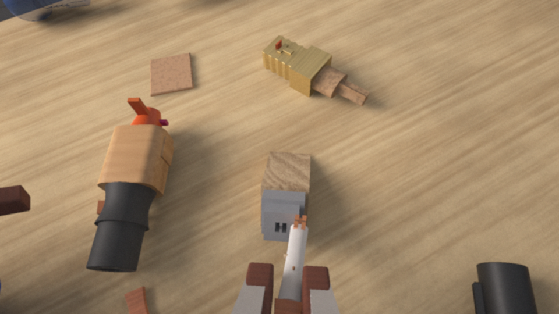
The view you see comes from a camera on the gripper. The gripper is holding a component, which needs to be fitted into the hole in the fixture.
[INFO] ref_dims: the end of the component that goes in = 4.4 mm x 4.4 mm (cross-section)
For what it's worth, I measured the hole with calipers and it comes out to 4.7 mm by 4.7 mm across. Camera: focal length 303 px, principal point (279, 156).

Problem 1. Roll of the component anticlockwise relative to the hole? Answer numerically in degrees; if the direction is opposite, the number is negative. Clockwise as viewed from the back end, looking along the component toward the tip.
-2
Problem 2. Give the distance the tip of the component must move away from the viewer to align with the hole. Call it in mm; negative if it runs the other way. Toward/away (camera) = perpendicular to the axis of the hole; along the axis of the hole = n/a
5.5
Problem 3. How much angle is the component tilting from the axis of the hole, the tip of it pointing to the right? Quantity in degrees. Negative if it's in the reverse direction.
2
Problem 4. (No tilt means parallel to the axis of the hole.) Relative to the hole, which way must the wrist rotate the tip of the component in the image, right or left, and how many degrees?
Left, 2 degrees
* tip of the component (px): (300, 219)
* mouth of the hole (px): (280, 227)
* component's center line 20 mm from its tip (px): (295, 253)
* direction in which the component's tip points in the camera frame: [0.14, -0.38, 0.91]
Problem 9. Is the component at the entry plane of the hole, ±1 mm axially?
yes
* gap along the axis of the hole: 0.4 mm
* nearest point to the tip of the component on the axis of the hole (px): (280, 228)
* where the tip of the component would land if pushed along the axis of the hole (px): (300, 218)
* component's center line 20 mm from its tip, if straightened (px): (298, 253)
